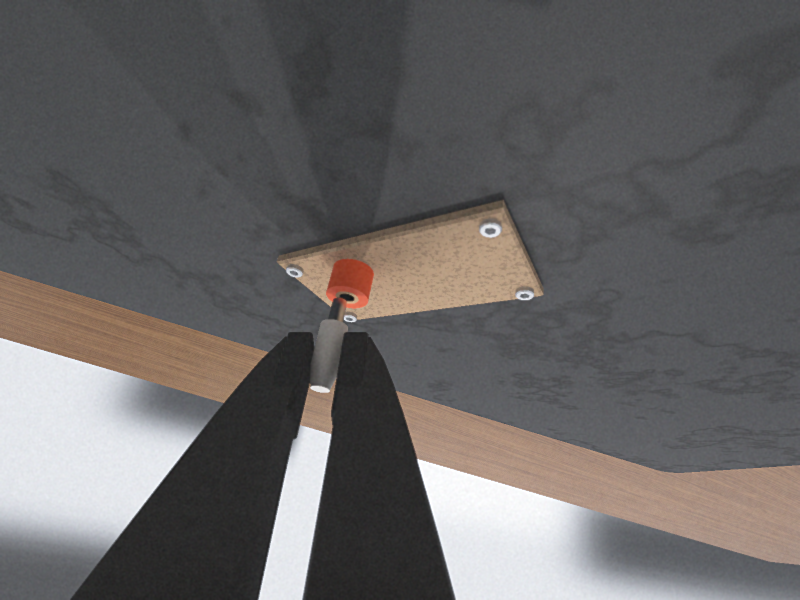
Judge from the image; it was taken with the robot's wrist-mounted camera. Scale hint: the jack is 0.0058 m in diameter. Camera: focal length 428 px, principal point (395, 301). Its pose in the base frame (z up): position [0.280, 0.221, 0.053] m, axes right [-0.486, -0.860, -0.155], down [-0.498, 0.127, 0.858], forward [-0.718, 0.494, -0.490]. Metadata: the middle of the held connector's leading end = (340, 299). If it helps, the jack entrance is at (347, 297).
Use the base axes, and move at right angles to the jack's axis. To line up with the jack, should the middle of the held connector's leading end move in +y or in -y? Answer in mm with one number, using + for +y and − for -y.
-2

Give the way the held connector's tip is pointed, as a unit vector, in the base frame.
[0.01, 0.03, -1.00]

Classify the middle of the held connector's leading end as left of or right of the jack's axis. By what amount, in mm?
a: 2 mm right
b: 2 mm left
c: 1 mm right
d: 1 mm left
b

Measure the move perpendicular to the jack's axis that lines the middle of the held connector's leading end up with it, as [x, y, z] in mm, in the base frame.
[-1.0, -2.1, 0.0]
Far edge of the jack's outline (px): (346, 301)
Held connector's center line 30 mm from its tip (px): (323, 375)
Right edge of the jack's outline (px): (354, 299)
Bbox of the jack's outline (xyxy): [339, 293, 354, 301]
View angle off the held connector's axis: 61.2 degrees
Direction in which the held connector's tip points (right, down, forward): [0.13, -0.86, 0.50]
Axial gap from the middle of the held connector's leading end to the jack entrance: 1 mm
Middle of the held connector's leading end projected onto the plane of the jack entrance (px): (341, 297)
